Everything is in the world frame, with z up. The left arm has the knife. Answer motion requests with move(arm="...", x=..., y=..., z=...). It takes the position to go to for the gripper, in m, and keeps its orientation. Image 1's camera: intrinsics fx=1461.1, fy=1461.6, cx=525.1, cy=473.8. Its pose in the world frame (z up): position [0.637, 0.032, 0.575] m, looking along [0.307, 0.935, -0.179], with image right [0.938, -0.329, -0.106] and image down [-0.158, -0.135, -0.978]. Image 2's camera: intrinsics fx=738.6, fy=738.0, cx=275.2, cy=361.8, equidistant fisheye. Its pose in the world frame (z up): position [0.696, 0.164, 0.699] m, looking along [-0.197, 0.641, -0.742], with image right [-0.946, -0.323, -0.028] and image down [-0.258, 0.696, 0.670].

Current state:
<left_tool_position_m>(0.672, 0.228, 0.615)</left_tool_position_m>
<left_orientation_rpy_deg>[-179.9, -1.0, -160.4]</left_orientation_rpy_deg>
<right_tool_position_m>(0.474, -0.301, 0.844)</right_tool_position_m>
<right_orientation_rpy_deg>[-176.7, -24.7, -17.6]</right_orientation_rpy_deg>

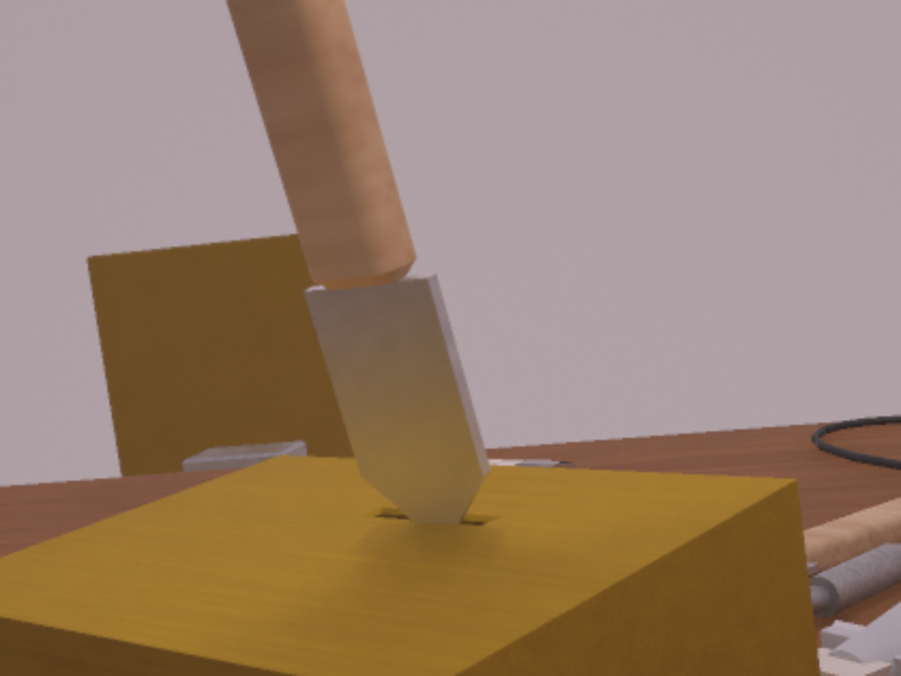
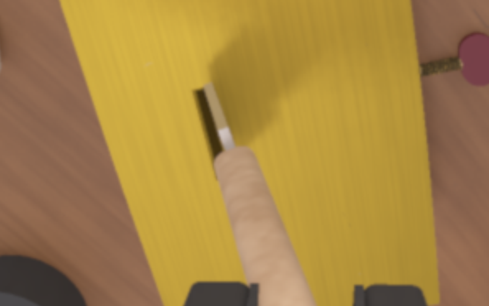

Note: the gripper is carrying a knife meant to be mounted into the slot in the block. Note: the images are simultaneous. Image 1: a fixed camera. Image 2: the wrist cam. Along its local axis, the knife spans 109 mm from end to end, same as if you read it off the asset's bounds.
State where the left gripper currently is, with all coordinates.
(0.672, 0.228, 0.615)

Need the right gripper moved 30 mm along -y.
move(arm="right", x=0.474, y=-0.331, z=0.844)
